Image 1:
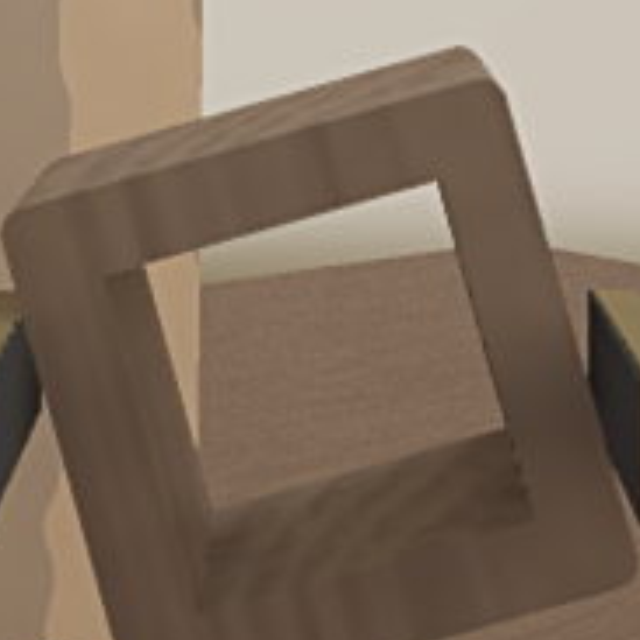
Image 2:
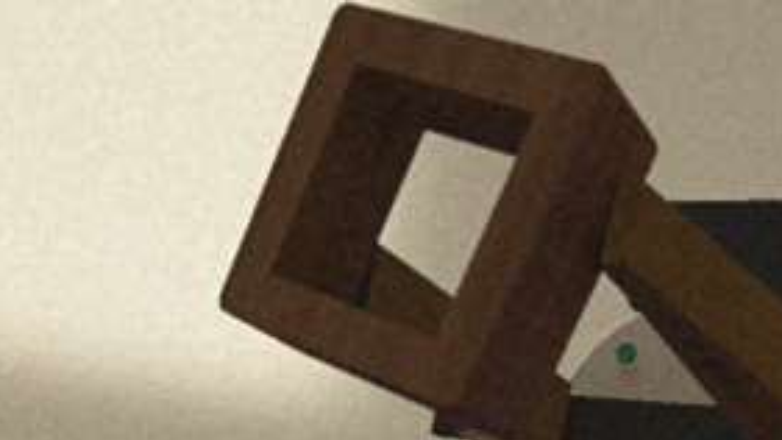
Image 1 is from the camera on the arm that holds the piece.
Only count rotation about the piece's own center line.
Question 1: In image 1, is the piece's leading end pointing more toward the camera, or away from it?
Away
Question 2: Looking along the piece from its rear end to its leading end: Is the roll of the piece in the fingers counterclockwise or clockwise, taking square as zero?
Counterclockwise
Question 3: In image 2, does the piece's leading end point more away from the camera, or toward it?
Toward
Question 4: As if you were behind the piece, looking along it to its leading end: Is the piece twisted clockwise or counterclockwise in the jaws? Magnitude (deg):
16 degrees counterclockwise
